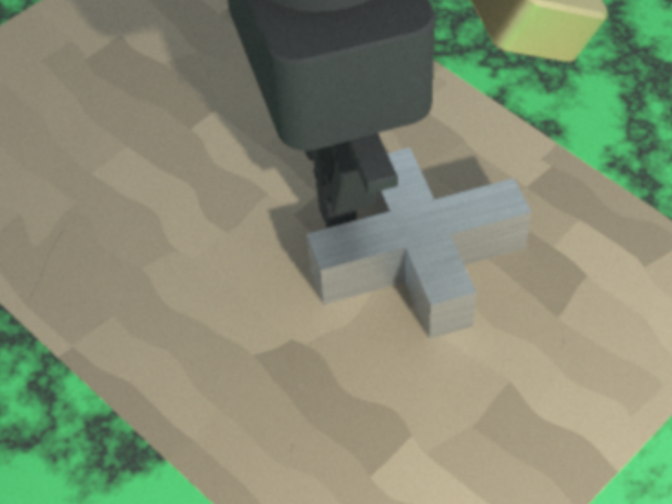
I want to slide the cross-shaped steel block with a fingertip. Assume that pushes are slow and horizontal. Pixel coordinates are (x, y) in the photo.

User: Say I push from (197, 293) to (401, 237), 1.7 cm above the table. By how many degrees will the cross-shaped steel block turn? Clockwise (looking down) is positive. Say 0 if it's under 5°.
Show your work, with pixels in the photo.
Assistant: In the photo, it goes mostly right.
The center of mass is at (419, 241). Projected to the push's height, it's at (419, 234).
The push's line passes through the center of mass.
Pushing right, through the center of mass, slides it with almost no turn.
Answer: 0
